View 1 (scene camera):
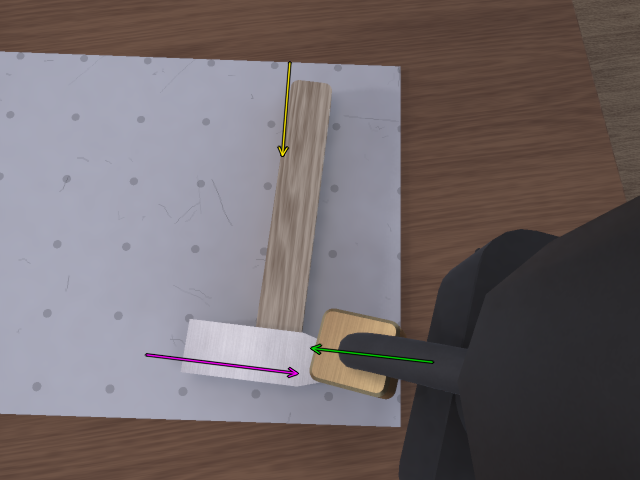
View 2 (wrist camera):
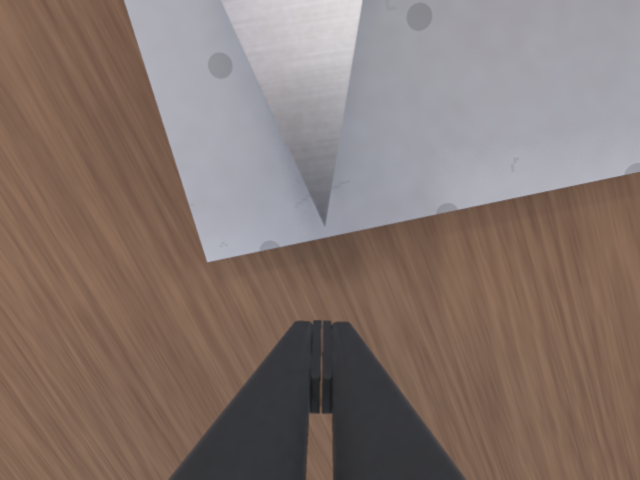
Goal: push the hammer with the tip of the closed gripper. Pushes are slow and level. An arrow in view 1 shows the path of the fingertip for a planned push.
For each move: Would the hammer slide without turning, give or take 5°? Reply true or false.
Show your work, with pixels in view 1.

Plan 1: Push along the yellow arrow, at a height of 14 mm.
Center of mass: (271, 342)
Path: (289, 62) to (282, 155)
Looking along the push, its line passes 2 mm right of the center of mass.
That leaves almost no lever to turn it.
Answer: true
